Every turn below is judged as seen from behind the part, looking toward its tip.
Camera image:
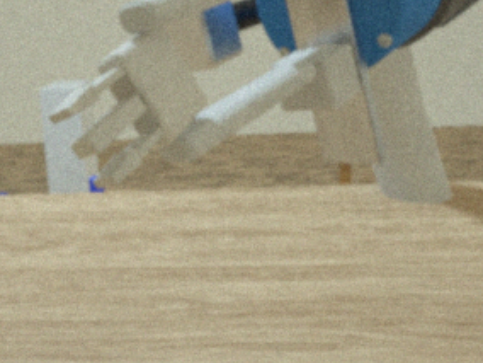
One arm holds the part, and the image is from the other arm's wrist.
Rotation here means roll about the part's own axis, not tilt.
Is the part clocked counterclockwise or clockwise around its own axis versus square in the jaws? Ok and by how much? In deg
Clockwise, 12.2°
